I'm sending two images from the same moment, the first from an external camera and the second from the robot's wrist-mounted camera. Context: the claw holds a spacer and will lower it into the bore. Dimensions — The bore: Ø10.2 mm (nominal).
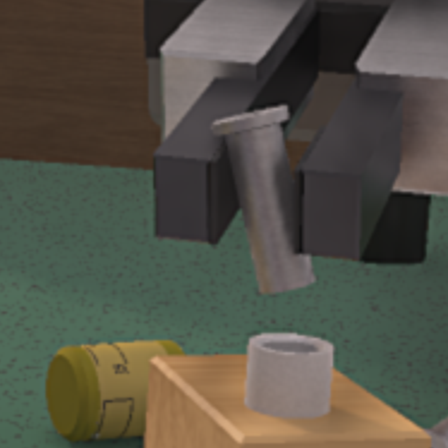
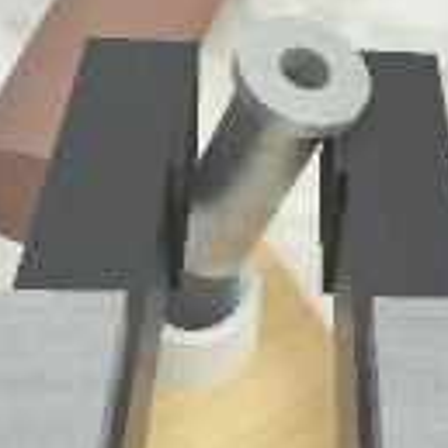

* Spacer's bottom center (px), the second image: (209, 238)
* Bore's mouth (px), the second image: (196, 287)
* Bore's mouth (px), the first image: (291, 344)
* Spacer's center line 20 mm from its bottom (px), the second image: (269, 131)
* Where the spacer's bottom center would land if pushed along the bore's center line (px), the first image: (283, 343)
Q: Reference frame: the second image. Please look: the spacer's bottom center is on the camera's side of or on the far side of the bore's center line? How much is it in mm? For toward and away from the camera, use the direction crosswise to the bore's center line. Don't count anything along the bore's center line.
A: 0.1 mm to the far side
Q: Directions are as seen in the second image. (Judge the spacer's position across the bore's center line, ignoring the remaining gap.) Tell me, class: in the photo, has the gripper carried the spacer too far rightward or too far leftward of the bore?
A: It has carried it too far rightward.
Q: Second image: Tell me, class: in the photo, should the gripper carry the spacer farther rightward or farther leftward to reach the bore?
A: It should carry it farther leftward.
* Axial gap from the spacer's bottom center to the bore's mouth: 10.0 mm
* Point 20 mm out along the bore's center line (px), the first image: (299, 229)
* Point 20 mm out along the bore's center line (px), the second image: (195, 186)
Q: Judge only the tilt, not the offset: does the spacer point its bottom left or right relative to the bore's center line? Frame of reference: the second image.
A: Left
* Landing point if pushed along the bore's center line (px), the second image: (208, 285)
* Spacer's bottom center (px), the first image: (287, 286)
